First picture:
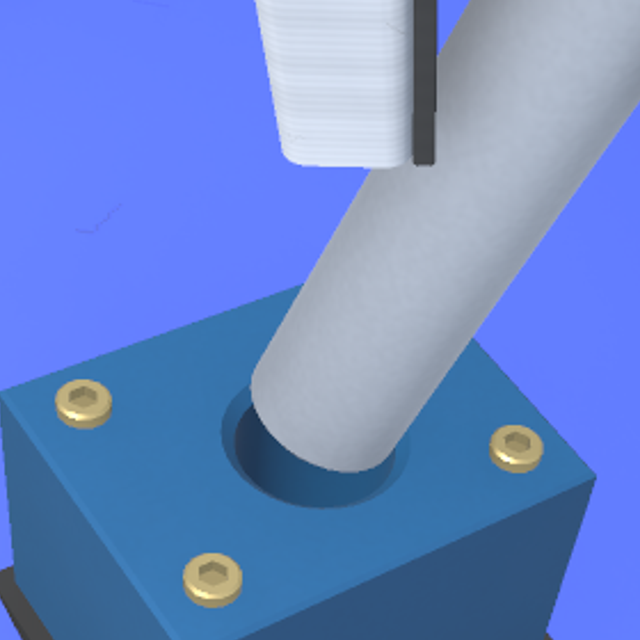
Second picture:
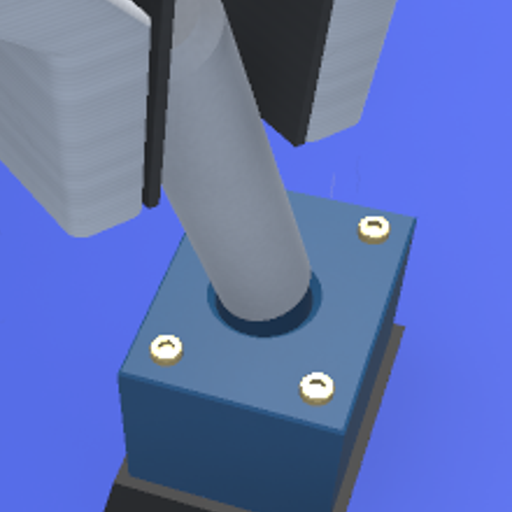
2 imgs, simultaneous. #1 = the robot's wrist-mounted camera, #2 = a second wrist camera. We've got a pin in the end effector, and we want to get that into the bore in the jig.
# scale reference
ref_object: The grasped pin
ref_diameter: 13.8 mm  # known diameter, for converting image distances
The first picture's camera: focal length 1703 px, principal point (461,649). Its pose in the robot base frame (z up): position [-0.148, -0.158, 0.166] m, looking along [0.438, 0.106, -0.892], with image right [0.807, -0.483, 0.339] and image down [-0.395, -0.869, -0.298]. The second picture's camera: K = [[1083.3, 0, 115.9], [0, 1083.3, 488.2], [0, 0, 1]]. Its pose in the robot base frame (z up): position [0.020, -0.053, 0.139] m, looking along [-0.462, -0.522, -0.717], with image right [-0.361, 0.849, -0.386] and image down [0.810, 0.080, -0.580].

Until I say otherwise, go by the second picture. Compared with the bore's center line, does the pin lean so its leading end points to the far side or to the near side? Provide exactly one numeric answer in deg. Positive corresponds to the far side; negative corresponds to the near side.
13

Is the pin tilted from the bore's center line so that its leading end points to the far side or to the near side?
far side

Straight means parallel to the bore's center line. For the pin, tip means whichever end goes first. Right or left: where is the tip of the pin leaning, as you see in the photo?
right
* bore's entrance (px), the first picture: (316,436)
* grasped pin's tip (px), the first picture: (315,422)
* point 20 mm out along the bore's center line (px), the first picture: (337,265)
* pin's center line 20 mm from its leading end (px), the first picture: (416,266)
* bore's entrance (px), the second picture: (264,293)
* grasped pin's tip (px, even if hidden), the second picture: (266,284)
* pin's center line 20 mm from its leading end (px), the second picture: (234,209)
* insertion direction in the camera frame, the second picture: [0.07, 0.52, 0.85]
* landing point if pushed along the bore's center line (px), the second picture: (265,292)
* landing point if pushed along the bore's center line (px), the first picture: (313,436)

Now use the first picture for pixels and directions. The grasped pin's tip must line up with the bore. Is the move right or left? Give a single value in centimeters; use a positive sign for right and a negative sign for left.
0.03

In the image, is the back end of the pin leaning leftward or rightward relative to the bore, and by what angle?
Rightward, 19°

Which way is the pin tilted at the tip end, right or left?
Left
